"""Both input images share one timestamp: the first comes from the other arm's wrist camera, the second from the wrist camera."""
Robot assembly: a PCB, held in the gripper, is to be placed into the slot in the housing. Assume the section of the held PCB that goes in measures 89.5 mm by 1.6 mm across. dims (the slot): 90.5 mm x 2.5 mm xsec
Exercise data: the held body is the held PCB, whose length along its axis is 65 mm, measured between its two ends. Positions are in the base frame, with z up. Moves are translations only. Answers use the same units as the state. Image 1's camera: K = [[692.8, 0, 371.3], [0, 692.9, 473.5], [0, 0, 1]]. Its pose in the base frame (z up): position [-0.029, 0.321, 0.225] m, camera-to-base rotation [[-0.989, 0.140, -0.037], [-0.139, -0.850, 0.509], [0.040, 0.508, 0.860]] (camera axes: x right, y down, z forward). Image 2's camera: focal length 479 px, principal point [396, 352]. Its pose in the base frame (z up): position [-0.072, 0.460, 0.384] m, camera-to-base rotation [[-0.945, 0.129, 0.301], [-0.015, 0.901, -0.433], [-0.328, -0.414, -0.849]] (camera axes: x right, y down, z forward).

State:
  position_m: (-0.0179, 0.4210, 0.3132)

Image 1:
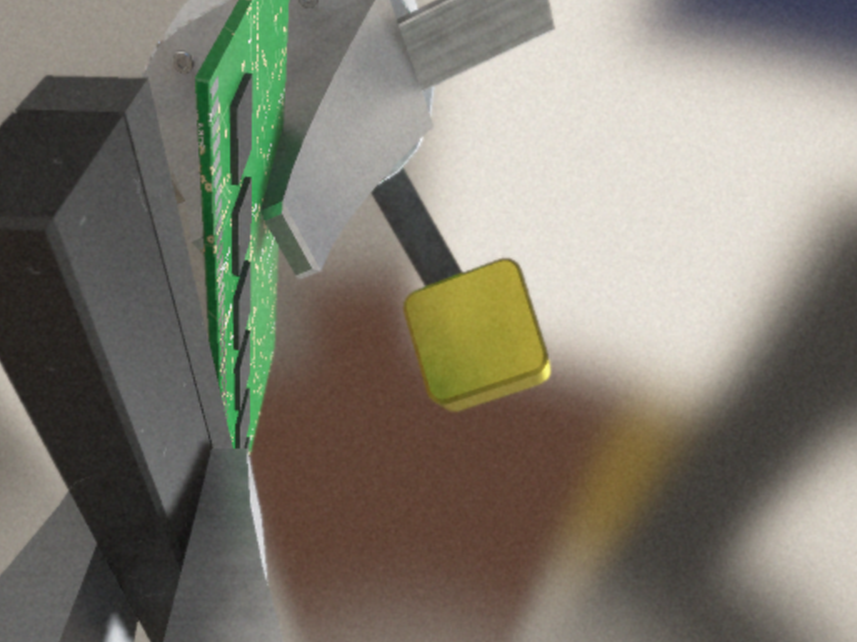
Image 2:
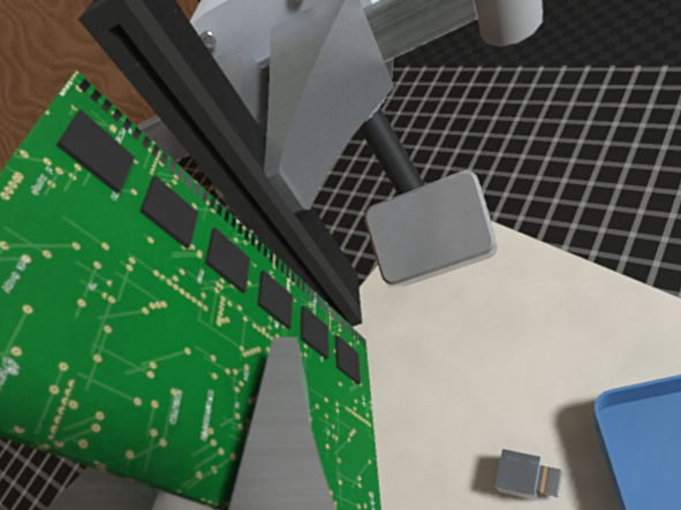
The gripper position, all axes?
(-0.0179, 0.4210, 0.3132)
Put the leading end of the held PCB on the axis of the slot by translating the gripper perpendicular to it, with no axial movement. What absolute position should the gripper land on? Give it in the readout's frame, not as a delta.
(-0.0179, 0.4210, 0.3133)
